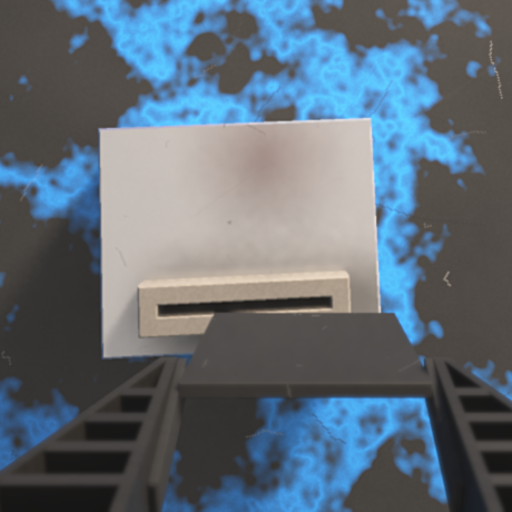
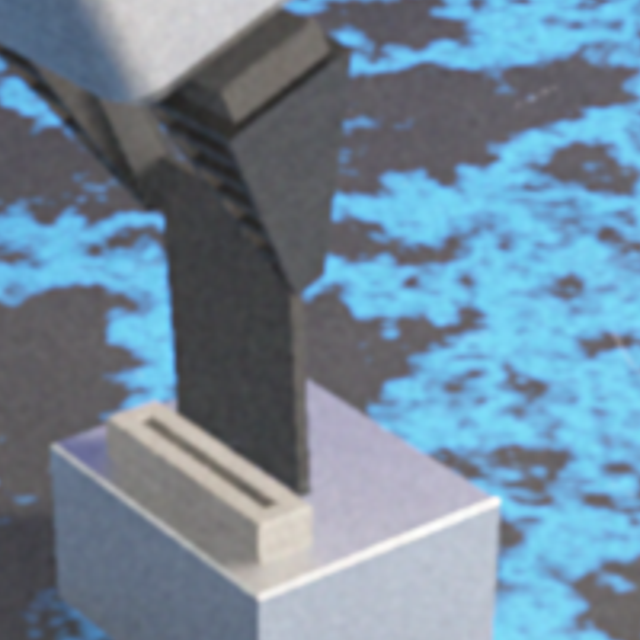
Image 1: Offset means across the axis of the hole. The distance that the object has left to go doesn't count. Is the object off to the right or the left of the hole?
It's off to the right.
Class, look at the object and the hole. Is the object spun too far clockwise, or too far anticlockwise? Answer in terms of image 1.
clockwise
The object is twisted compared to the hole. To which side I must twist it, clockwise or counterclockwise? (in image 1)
Counterclockwise
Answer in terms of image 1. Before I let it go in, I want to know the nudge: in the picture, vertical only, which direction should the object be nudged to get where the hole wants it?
Up
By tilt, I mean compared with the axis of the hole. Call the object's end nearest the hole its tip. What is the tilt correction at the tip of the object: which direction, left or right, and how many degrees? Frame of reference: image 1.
Left, 3°
